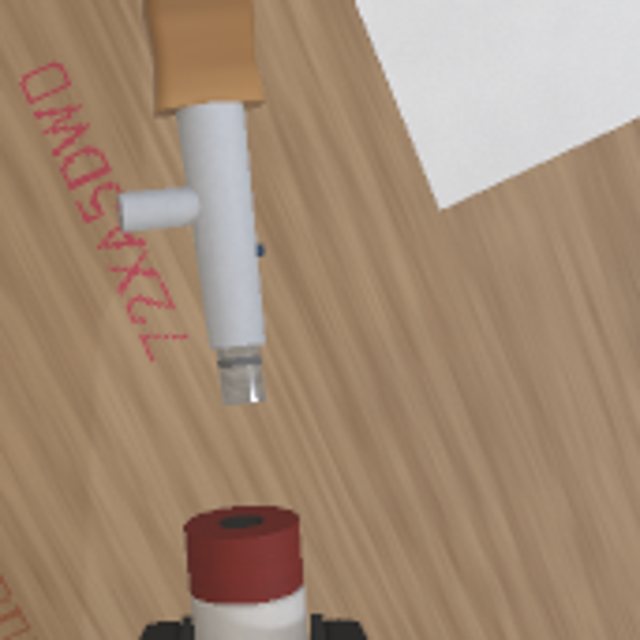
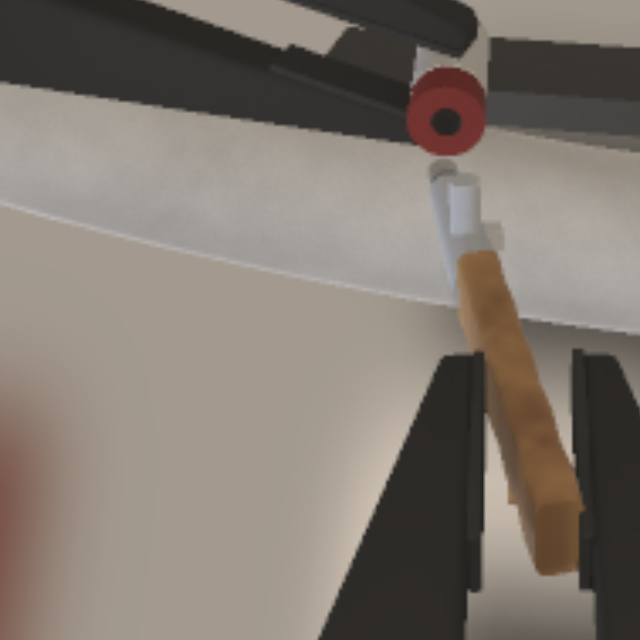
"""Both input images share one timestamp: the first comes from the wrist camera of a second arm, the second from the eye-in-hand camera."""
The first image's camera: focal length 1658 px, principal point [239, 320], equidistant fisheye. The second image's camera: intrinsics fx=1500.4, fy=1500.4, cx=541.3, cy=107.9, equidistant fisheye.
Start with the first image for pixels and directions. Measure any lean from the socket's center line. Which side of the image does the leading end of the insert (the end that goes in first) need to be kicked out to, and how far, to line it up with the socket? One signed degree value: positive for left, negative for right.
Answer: 2°

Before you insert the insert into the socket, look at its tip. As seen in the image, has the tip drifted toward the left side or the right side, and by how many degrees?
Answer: The right side, 2 degrees

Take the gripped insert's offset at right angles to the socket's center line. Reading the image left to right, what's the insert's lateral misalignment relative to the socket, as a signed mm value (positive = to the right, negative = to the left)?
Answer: +1.1 mm

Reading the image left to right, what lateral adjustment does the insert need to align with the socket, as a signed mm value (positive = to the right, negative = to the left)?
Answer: -1.1 mm

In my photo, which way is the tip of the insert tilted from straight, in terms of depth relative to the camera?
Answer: Toward the camera

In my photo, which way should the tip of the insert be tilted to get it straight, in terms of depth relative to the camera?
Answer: Away from the camera

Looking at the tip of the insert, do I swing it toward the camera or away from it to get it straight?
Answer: Away
